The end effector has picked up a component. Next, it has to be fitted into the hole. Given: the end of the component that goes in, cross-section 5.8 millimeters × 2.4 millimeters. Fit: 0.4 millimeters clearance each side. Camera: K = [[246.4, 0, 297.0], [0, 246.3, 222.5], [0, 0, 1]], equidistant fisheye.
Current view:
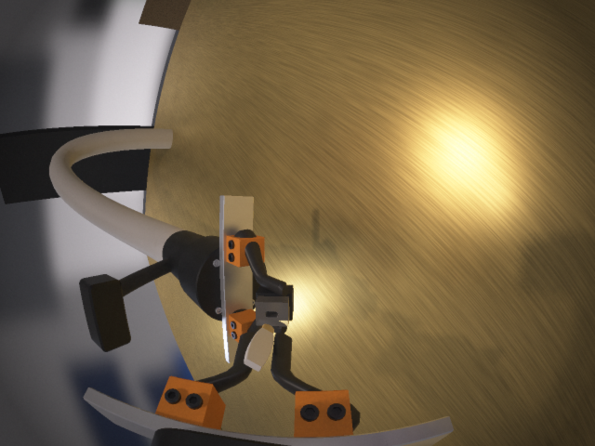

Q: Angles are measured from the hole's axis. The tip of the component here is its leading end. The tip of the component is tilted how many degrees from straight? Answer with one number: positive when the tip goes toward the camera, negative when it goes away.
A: -5°

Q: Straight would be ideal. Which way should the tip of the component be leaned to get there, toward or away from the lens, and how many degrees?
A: Toward the lens, 5°

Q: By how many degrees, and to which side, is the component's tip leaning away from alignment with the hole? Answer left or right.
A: 2 degrees, right

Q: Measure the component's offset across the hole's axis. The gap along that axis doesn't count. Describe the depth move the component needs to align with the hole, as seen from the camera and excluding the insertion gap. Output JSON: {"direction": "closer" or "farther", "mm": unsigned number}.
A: {"direction": "closer", "mm": 2.0}

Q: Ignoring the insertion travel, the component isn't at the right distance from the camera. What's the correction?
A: Bring it closer to the camera.

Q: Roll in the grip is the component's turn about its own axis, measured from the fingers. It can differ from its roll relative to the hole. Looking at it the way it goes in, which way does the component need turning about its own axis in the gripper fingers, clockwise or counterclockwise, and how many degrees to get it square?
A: 30° counterclockwise

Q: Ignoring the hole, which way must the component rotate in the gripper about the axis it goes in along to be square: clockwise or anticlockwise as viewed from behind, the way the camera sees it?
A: anticlockwise

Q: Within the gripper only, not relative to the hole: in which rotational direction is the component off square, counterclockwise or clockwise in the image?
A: Clockwise

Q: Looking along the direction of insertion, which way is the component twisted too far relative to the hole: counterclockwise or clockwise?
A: clockwise
